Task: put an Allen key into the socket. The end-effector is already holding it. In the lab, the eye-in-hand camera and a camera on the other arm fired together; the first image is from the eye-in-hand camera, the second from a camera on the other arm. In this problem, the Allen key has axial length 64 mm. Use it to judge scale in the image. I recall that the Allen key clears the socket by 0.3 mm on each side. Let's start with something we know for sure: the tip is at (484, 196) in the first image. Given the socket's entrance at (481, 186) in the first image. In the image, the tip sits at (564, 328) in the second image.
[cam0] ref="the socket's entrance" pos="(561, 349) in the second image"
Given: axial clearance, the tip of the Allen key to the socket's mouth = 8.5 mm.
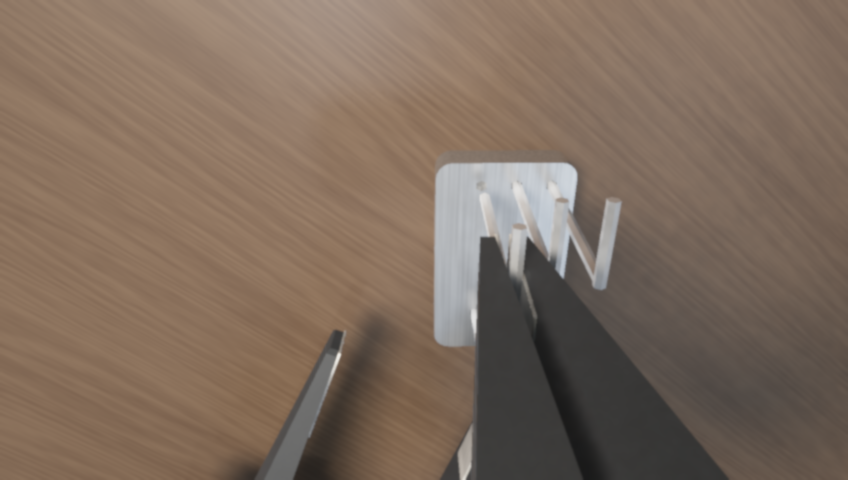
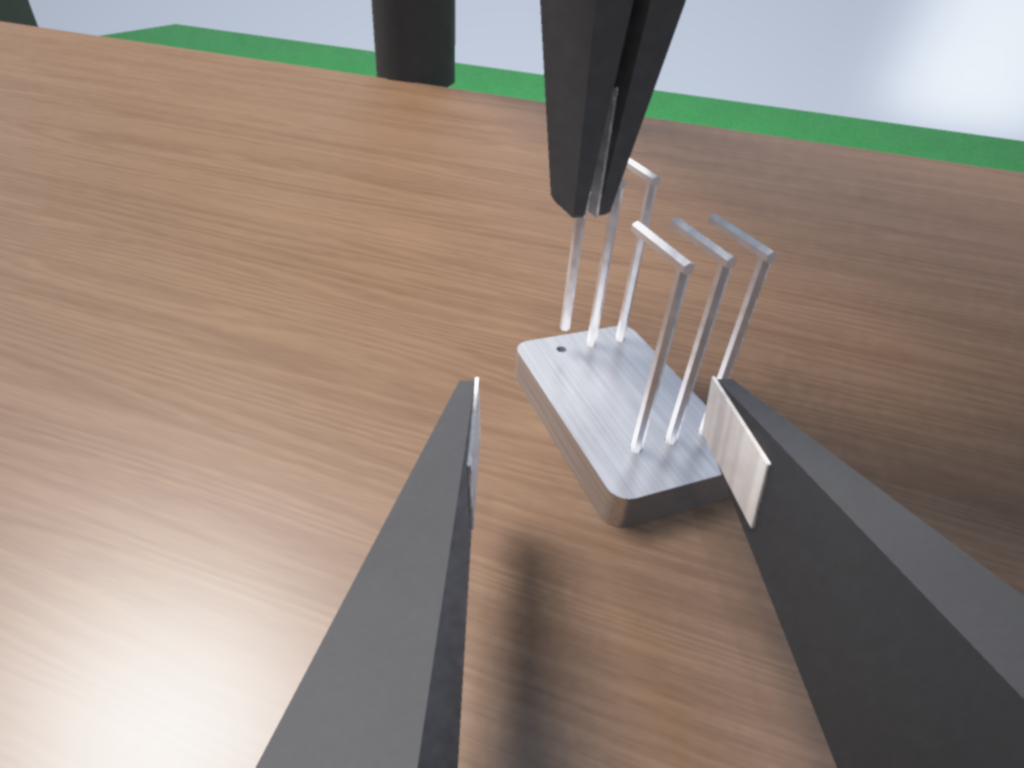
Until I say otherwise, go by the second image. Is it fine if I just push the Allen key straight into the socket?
Yes. It's lined up and straight, so push it straight in.
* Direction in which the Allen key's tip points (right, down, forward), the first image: [-0.01, -0.48, 0.88]
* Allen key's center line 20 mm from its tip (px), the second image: (571, 276)
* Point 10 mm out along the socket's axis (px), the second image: (564, 325)
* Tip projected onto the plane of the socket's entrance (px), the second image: (561, 349)
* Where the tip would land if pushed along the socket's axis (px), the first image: (481, 186)
